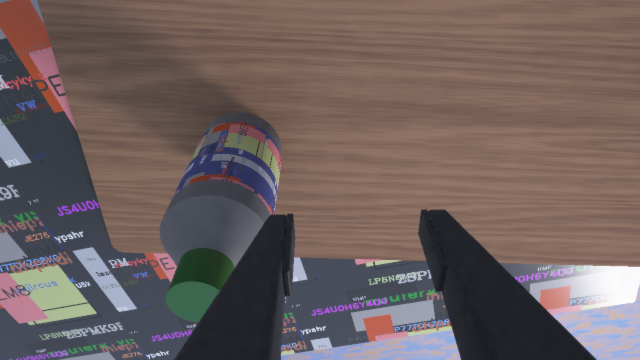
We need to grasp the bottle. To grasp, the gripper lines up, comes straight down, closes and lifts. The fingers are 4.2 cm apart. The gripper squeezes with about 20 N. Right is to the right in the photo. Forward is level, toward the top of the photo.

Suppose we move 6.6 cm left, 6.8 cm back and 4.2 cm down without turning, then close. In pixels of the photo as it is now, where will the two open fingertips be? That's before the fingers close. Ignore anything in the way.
(172, 276) and (254, 273)

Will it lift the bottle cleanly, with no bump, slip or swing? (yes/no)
yes

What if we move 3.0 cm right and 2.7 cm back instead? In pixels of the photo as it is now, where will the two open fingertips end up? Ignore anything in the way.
(378, 280) and (491, 276)

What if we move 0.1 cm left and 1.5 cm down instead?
(294, 198) and (408, 194)
